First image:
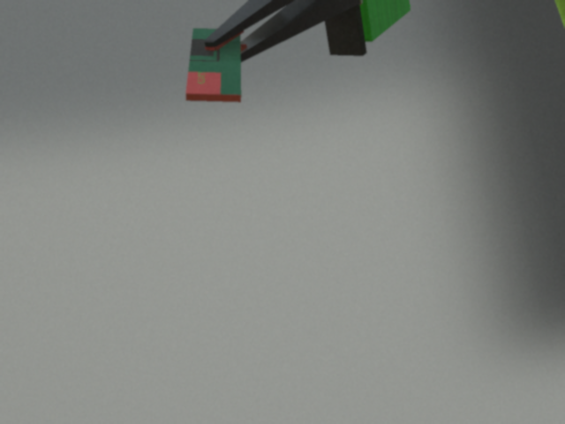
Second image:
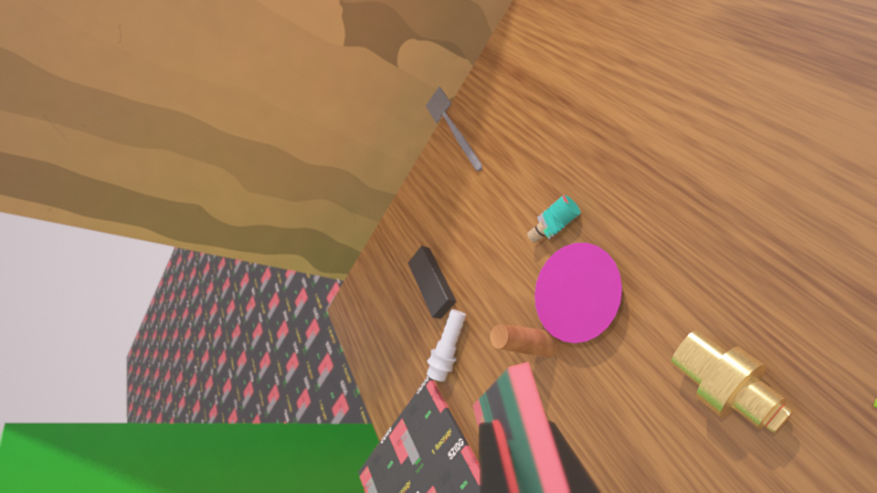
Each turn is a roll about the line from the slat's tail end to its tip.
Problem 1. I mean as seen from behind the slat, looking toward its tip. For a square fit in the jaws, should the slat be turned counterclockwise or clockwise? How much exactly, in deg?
clockwise, 13°
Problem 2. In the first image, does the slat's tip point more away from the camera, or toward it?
toward
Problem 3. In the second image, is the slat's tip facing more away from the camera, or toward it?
away
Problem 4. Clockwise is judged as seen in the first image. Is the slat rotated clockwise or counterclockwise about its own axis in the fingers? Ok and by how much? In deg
clockwise, 13°
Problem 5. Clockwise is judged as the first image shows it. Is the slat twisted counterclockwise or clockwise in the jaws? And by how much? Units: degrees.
clockwise, 13°
